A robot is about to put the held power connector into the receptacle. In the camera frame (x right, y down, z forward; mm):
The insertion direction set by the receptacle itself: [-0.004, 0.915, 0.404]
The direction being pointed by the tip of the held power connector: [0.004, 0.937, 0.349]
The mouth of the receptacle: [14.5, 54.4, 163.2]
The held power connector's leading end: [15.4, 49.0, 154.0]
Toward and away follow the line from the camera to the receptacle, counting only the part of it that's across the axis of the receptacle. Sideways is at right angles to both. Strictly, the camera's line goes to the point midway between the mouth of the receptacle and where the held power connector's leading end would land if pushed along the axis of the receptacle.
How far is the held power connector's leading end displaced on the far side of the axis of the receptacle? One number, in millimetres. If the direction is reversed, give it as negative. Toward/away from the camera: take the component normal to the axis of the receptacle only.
-6

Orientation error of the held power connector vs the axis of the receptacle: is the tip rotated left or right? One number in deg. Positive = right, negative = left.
1

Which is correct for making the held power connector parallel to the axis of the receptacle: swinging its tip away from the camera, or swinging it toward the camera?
Away

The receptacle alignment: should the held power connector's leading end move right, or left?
Left
